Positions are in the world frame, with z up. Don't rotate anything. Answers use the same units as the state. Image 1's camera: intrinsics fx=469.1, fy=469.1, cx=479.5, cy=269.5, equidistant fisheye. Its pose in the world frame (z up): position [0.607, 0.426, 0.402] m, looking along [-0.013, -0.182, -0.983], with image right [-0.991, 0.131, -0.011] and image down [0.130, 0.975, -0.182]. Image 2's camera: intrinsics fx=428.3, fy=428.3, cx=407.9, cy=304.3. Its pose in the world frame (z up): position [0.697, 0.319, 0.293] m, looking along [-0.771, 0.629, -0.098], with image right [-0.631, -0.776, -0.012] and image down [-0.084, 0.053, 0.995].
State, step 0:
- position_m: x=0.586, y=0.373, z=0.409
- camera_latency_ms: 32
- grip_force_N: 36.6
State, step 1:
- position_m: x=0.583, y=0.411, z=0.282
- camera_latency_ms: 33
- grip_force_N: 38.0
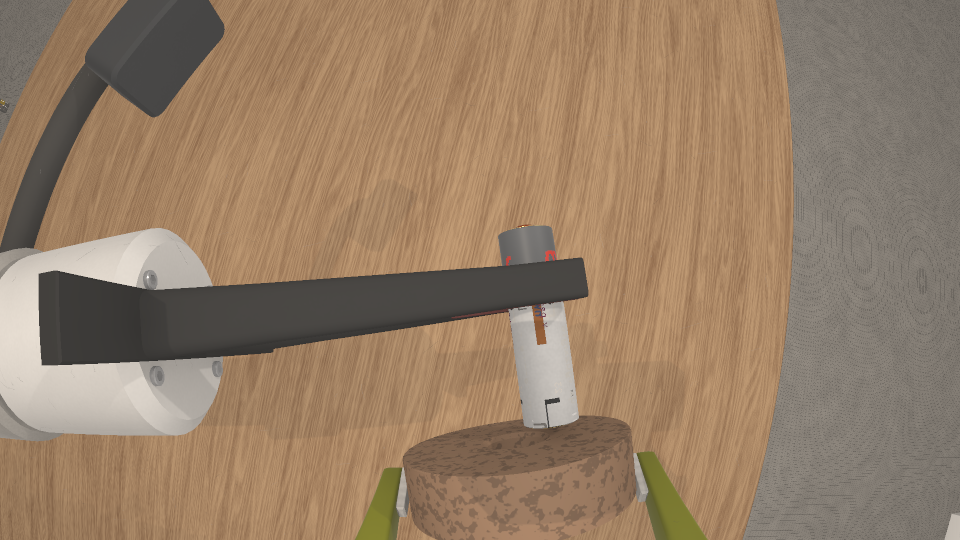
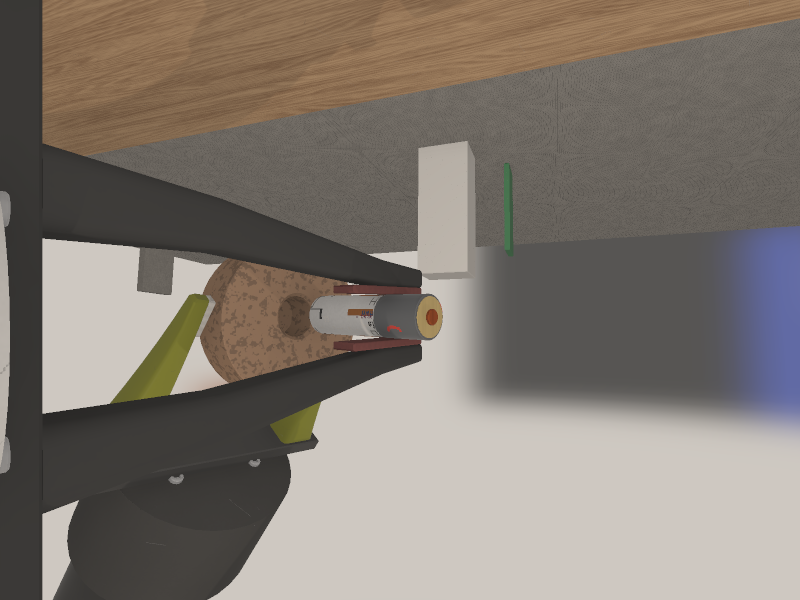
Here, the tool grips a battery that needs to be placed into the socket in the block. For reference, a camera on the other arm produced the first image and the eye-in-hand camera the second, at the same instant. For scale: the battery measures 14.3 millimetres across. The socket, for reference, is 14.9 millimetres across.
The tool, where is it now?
x=0.583, y=0.411, z=0.282

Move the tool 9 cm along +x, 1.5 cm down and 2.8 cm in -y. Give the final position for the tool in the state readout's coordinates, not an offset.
x=0.673, y=0.383, z=0.267

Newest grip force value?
38.0 N

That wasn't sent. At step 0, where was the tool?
x=0.586, y=0.373, z=0.409
